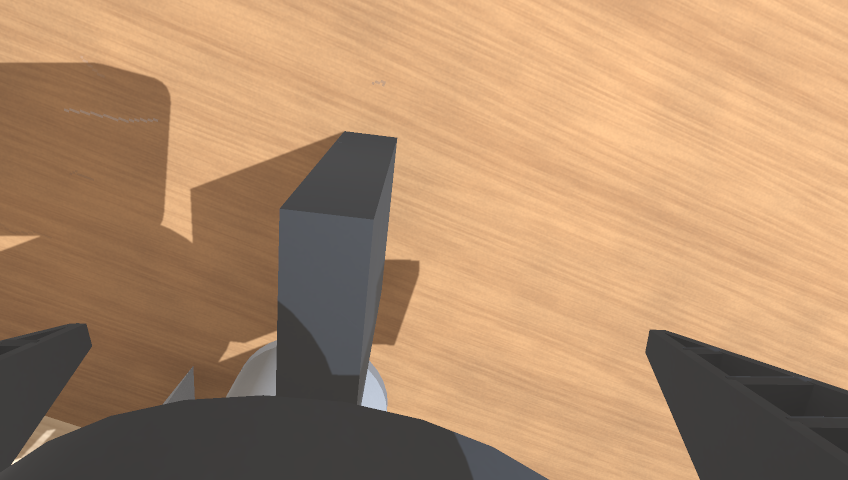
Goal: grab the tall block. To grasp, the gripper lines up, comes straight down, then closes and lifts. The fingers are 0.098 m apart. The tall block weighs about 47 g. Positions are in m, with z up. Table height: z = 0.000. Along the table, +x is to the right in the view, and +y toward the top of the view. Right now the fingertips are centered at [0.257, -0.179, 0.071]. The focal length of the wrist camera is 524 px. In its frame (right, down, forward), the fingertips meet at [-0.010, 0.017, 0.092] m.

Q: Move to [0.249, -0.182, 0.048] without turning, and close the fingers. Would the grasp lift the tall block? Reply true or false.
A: true

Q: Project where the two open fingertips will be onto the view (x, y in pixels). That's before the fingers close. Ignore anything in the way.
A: [121, 293] and [569, 298]

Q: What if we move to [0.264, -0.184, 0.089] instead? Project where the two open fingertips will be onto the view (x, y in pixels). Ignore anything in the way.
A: [74, 431] and [741, 439]

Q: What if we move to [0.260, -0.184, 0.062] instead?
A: [142, 333] and [644, 339]
